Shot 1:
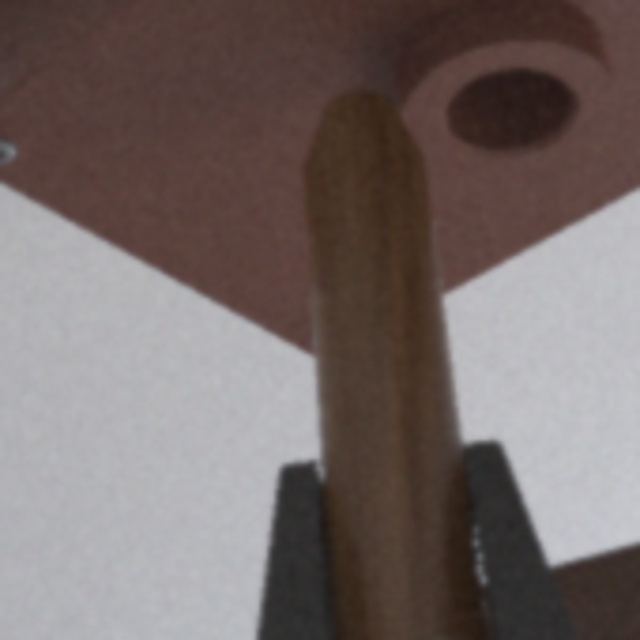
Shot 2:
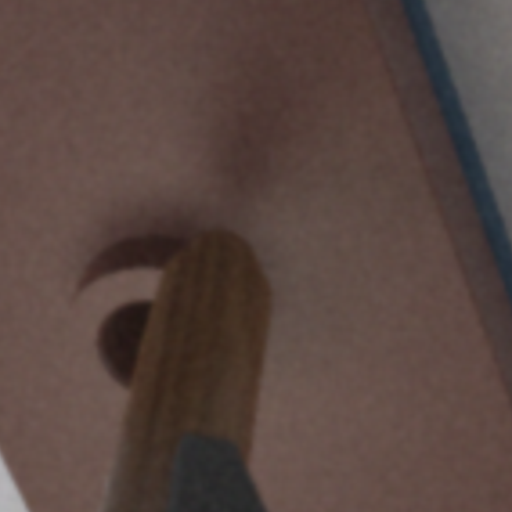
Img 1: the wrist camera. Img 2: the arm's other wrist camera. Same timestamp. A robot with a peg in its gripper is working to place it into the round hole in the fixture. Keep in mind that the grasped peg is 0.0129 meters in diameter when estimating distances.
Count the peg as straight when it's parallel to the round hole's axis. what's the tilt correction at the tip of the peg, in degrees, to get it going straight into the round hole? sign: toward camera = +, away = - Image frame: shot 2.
+2°

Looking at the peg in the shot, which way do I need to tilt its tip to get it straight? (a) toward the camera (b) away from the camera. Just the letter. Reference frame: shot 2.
a

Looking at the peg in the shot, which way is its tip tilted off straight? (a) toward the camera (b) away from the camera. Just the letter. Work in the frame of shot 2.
b

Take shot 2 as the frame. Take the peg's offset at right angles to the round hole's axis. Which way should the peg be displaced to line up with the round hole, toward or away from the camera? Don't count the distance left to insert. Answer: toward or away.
away

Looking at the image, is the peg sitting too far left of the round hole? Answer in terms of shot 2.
No

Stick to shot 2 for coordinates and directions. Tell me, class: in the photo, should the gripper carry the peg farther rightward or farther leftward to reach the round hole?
It should carry it farther leftward.

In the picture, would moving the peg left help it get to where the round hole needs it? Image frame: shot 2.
Yes
